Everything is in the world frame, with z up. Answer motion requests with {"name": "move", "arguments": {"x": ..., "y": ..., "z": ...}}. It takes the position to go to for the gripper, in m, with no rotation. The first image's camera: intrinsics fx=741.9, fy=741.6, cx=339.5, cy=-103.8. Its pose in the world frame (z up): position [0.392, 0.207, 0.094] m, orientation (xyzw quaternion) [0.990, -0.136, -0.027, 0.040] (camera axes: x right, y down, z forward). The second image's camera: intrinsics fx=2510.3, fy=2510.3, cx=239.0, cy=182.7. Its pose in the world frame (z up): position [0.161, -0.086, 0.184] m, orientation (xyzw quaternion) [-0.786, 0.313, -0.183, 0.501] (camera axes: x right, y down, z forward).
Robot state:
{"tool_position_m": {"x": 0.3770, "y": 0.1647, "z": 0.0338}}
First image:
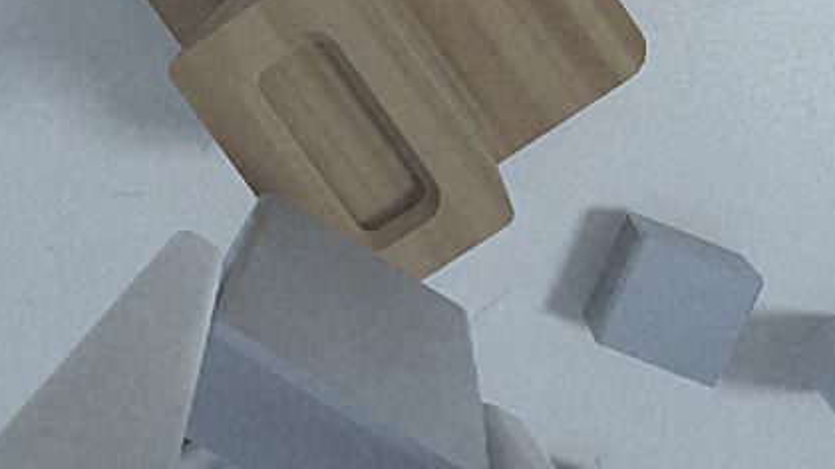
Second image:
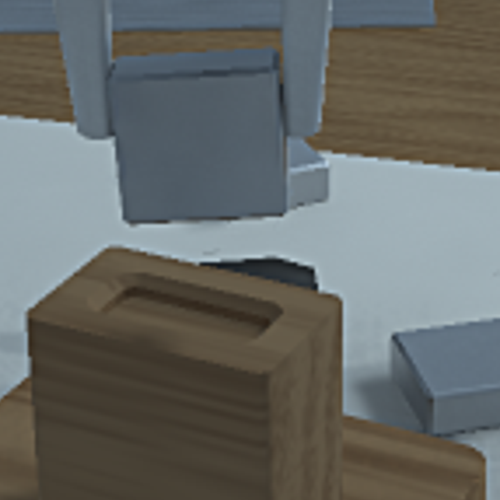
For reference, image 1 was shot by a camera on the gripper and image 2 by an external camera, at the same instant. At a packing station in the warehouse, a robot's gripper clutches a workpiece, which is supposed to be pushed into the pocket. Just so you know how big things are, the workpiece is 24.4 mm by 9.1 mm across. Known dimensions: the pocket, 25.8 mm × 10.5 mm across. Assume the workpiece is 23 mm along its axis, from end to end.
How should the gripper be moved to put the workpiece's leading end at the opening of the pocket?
{"name": "move", "arguments": {"x": 0.3775, "y": 0.1715, "z": 0.0150}}

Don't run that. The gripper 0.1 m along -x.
{"name": "move", "arguments": {"x": 0.2770, "y": 0.1647, "z": 0.0338}}
